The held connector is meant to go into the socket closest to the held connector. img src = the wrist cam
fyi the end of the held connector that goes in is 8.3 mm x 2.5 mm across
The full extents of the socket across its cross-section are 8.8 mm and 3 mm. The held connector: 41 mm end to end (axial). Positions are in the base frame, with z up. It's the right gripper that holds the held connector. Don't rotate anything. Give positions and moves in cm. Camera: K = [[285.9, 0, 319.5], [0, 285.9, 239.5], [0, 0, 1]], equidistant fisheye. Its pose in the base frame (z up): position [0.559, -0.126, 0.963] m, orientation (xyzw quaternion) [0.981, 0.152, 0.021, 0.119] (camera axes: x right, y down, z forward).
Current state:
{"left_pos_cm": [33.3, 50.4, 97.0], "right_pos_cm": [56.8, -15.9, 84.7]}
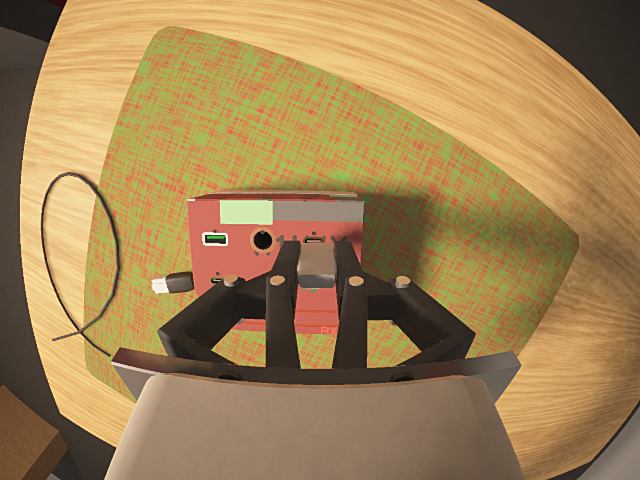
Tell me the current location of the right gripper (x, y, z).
[56.8, -15.9, 84.7]
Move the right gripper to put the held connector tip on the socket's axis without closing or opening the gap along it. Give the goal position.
[56.7, -16.1, 84.7]
